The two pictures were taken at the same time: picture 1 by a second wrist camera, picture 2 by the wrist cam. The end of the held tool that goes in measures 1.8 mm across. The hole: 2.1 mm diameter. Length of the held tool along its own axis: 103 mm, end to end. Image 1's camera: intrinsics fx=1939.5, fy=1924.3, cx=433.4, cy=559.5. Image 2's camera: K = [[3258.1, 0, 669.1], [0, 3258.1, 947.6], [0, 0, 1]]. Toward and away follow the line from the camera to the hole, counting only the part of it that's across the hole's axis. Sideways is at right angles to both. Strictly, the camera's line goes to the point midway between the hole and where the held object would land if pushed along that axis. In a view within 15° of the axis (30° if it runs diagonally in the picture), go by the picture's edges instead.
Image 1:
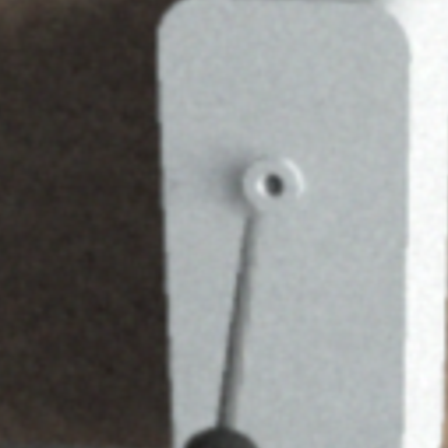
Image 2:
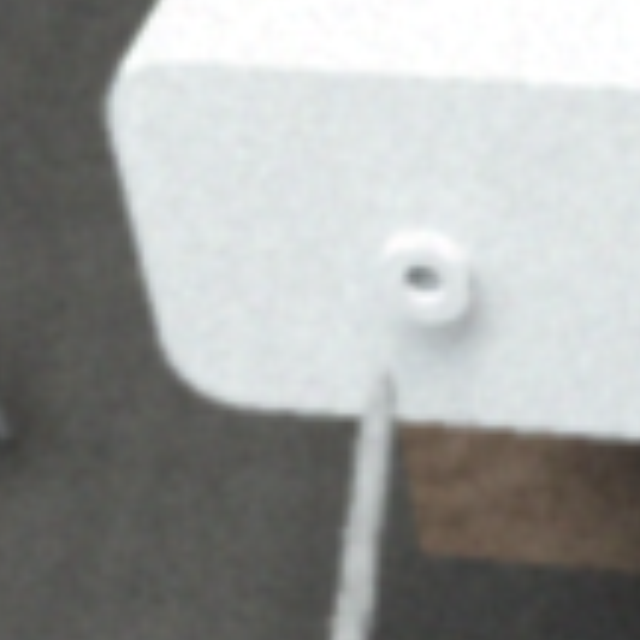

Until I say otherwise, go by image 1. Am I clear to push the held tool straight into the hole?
Not yet. Swing the held tool's back end 7° left and 13° toward the top of the picture, pivoting on its tip. Then guide it straight in.
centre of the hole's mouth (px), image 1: (271, 186)
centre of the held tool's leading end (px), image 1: (255, 209)
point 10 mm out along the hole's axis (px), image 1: (251, 214)
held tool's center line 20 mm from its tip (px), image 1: (240, 321)
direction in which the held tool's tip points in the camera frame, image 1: [0.00, -0.65, 0.76]
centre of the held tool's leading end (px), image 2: (385, 368)
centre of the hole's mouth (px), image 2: (423, 284)
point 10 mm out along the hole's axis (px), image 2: (377, 387)
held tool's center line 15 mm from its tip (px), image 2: (367, 507)
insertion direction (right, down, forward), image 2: [0.22, -0.73, 0.64]
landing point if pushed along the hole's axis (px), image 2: (423, 283)
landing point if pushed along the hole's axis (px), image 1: (272, 186)
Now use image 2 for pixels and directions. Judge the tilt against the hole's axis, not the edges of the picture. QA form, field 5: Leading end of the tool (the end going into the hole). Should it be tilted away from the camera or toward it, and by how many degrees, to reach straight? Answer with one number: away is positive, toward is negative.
-12°
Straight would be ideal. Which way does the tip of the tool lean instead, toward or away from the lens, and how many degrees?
Away from the lens, 12°
